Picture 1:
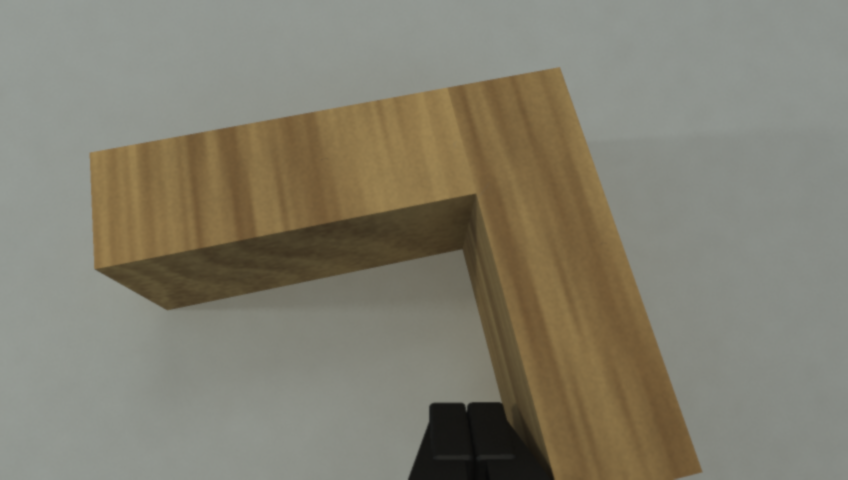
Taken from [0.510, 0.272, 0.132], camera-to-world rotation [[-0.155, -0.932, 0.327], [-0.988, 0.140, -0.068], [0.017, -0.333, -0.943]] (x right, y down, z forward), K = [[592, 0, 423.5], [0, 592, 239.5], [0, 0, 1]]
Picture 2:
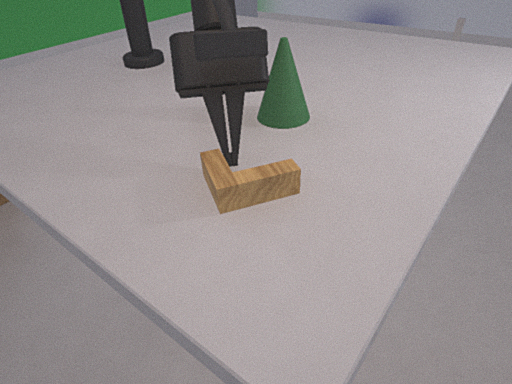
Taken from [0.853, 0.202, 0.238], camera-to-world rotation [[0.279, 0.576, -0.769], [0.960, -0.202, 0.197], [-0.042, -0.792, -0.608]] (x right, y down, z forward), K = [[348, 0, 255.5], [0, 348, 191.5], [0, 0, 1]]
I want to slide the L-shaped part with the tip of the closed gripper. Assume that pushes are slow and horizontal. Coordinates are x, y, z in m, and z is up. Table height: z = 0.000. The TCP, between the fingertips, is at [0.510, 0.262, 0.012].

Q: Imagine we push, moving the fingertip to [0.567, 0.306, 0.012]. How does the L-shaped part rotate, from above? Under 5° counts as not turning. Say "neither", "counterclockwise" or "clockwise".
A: clockwise
